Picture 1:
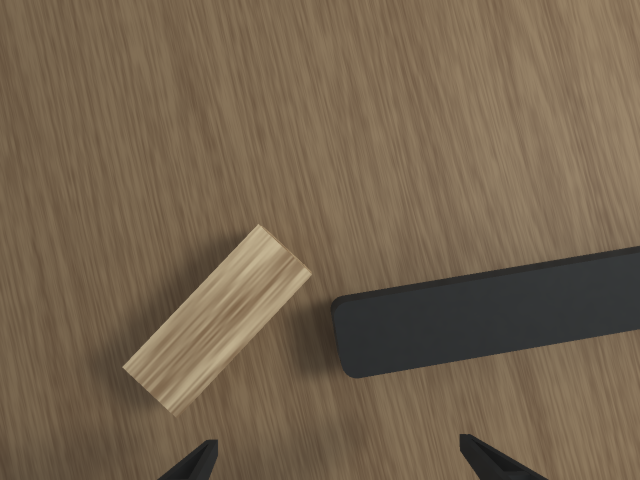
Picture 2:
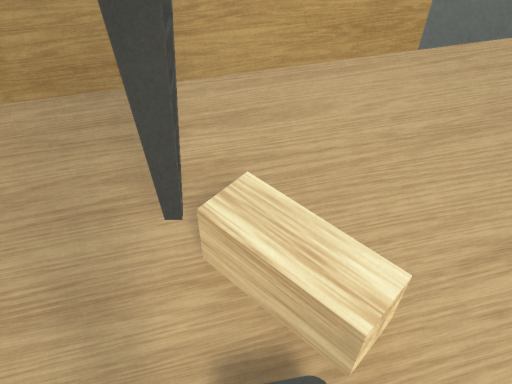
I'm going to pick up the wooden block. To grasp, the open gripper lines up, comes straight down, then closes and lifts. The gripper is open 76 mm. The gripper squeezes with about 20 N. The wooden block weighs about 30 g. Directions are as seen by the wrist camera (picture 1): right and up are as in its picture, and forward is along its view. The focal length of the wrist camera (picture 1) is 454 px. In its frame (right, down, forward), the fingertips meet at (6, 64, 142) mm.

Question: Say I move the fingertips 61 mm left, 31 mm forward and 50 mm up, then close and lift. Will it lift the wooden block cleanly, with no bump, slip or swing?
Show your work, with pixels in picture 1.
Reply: Open fingertips: (75, 278) and (276, 276)
Their height above the table: 11 mm
Way in: a finger hits the wooden block at (282, 286).
Answer: No
